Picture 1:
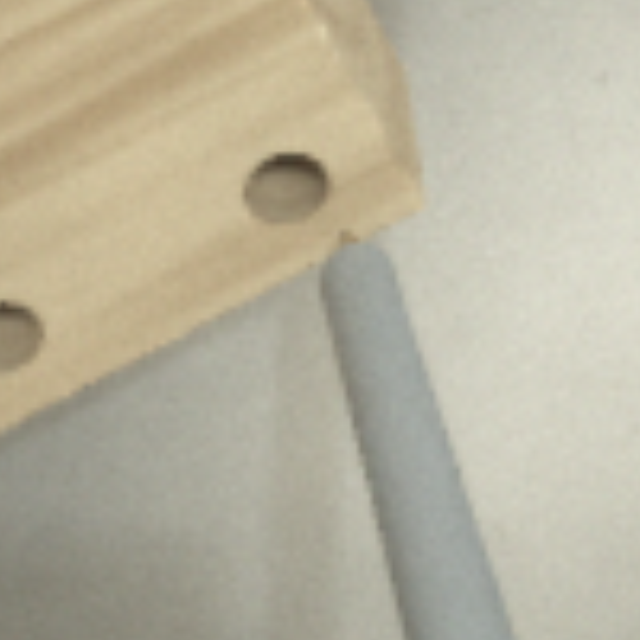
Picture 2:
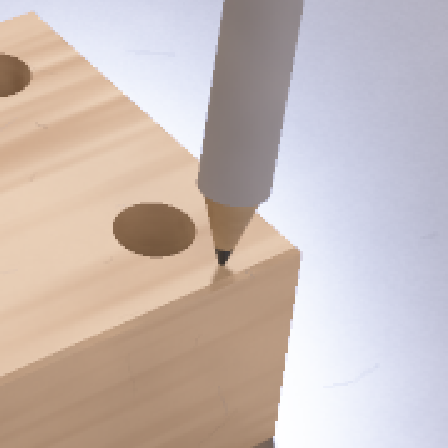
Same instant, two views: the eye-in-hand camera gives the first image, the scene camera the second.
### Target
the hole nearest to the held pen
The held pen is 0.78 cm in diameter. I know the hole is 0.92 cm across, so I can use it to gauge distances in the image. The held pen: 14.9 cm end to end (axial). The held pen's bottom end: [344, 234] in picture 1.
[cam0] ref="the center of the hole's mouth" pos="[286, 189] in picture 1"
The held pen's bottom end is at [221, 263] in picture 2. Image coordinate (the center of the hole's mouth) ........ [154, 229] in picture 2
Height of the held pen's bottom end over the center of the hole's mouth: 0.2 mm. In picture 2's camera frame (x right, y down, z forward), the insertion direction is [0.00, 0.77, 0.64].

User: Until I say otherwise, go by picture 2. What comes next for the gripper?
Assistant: Swing the held pen's rear end 2° to the left and 9° nearer to the camera, pivoting on its leading end. Move the held pen 7.6 mm to the left and 4.8 mm further from the camera. Then guide it straight in.
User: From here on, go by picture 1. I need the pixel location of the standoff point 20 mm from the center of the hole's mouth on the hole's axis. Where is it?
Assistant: [291, 306]
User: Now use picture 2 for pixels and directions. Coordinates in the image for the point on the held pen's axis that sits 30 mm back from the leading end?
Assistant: [262, 11]
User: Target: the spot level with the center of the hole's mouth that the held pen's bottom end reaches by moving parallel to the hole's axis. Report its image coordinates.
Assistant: [221, 265]
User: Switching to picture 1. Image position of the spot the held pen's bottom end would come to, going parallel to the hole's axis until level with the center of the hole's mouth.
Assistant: [344, 233]
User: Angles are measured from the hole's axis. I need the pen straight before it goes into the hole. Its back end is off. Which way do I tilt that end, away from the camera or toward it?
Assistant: Away from the camera.
